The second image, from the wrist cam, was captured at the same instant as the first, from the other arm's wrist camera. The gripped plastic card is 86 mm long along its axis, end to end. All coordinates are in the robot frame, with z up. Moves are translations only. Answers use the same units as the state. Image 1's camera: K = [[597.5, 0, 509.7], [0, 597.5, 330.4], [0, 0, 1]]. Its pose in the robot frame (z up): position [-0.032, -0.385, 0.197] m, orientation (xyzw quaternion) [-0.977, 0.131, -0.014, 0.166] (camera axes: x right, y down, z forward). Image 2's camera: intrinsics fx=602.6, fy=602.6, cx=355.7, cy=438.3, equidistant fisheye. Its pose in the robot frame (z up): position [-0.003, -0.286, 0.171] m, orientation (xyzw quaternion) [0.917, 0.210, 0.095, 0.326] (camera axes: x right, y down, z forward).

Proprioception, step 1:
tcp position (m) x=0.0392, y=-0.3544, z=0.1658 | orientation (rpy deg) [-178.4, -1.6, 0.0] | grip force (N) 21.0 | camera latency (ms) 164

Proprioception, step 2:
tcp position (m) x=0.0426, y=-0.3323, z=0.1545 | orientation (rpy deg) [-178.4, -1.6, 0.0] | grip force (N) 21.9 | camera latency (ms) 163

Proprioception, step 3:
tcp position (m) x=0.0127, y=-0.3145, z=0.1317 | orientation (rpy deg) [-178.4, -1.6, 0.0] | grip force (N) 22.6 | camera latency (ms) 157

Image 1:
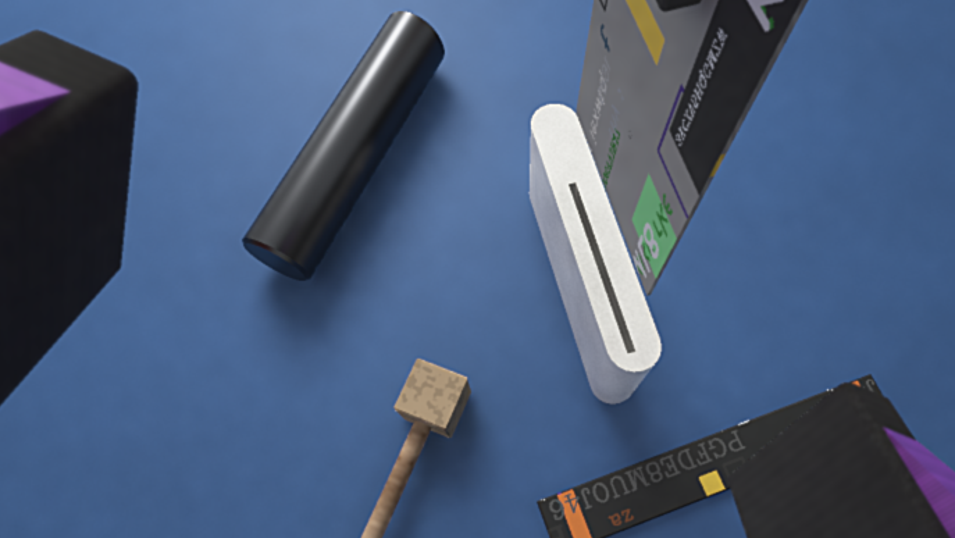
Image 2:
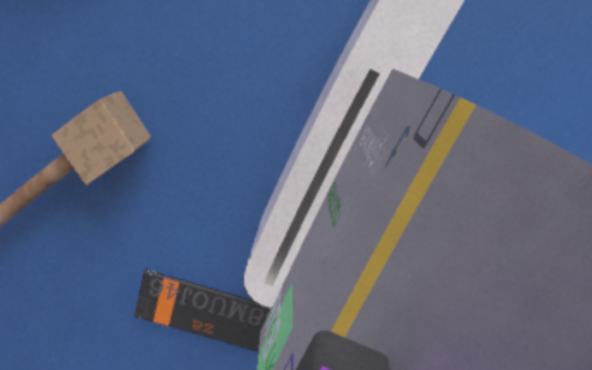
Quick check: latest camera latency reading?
157 ms
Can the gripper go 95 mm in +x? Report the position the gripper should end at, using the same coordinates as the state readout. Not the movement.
x=0.1077, y=-0.3145, z=0.1317
